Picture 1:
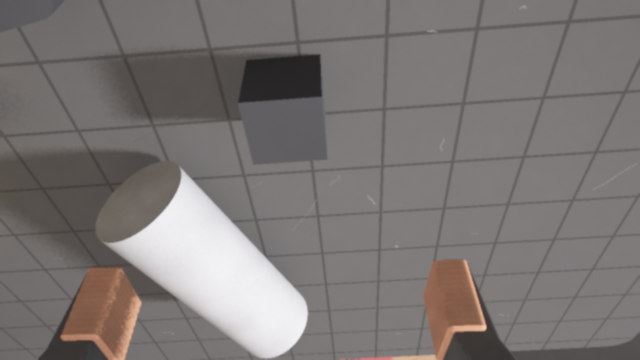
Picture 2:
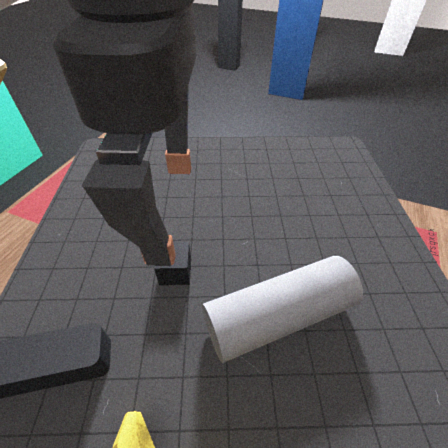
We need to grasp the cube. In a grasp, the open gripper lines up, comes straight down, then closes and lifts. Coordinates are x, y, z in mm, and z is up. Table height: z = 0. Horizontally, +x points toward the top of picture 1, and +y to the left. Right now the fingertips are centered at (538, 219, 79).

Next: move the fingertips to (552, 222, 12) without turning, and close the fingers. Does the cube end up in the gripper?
Yes.
